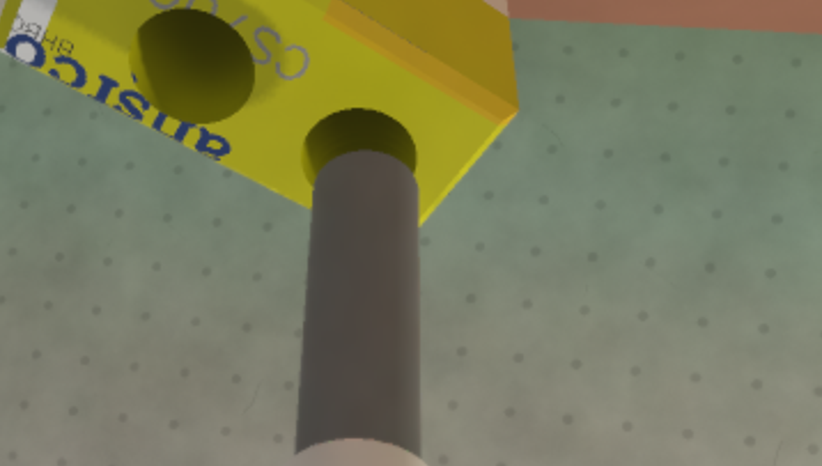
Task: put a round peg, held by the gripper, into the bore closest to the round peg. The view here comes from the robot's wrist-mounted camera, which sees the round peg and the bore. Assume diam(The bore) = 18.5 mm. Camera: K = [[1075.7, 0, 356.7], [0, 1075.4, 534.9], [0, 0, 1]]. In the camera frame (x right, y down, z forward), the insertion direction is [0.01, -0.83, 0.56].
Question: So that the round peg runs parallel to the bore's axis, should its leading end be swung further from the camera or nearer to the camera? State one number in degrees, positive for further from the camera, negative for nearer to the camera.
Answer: 2.0
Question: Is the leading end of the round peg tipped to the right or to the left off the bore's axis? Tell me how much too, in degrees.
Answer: right, 0.6 deg
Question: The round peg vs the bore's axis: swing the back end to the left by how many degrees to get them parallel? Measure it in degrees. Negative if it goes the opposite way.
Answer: -0.6
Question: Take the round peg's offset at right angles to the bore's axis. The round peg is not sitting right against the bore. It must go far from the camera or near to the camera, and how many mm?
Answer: Far from the camera, by 4.4 mm.
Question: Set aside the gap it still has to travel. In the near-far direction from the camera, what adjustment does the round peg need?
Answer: Move it farther from the camera.
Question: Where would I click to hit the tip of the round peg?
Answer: [365, 194]
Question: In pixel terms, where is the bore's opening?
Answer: [358, 160]
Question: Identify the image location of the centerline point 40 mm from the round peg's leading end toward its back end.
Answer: [359, 405]
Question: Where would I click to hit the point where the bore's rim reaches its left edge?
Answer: [300, 158]
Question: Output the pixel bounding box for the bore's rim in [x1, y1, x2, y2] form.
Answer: [301, 108, 416, 207]
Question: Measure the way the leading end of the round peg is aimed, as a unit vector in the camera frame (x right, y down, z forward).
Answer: [0.03, -0.84, 0.53]
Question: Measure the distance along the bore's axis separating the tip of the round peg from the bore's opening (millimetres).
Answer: 14.1 mm
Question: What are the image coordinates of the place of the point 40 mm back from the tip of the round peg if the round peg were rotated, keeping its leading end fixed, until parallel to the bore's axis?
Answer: [362, 398]
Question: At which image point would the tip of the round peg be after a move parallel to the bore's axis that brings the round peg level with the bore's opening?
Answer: [366, 136]
